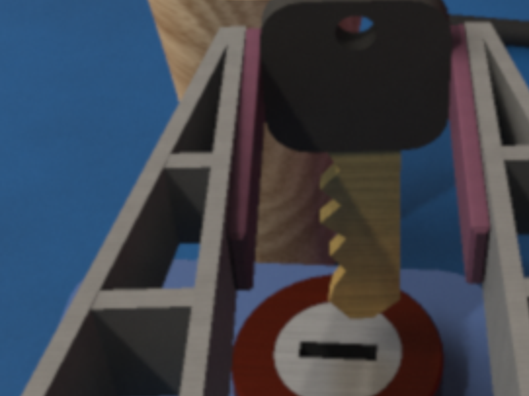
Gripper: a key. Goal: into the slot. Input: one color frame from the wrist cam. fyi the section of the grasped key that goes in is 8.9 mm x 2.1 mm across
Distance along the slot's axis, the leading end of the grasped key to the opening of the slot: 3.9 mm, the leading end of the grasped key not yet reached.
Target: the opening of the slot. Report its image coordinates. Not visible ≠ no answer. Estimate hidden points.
[338, 351]
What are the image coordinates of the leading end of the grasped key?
[361, 311]
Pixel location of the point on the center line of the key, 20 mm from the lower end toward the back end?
[358, 184]
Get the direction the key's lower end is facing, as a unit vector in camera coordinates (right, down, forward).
[-0.01, 0.85, 0.53]
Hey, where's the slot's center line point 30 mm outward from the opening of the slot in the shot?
[335, 154]
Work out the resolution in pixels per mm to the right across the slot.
8.5
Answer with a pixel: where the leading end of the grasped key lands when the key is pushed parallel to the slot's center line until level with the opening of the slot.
[361, 334]
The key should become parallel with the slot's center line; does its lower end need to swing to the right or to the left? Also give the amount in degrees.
0.9° left
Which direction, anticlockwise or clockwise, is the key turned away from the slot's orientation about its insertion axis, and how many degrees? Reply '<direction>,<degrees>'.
anticlockwise,4.7
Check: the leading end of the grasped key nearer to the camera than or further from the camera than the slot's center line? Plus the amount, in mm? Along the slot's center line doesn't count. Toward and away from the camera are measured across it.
2 mm further
